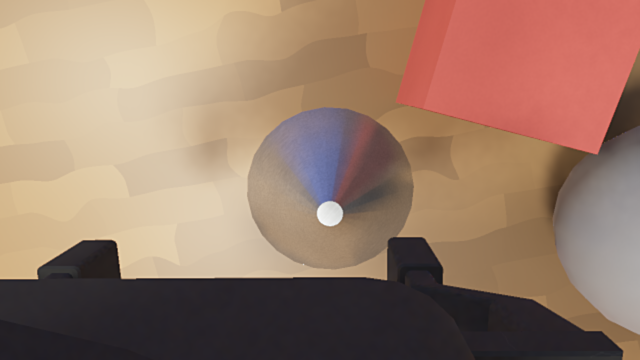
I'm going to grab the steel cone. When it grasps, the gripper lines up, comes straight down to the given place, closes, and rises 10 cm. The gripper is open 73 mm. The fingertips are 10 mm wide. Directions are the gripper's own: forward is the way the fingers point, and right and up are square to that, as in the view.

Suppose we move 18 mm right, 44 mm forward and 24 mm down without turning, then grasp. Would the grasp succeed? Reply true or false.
false
